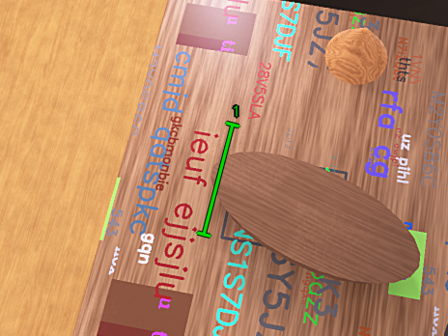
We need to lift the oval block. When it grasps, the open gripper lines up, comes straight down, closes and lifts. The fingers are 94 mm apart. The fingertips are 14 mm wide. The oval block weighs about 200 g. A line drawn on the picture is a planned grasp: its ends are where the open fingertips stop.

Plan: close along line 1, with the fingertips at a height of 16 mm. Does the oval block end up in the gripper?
No.
